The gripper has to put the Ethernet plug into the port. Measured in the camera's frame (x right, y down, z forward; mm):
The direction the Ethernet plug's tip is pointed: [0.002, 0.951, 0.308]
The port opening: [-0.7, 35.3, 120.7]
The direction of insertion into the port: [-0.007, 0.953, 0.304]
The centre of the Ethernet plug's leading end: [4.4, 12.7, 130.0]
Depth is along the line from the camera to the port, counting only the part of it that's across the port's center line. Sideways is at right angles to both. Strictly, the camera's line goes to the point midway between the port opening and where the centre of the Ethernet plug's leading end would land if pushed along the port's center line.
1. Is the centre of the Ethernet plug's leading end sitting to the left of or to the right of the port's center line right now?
Right
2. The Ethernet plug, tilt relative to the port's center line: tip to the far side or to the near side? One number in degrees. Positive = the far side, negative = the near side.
0
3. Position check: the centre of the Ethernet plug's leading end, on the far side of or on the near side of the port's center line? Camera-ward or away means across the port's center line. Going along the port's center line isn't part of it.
Far side
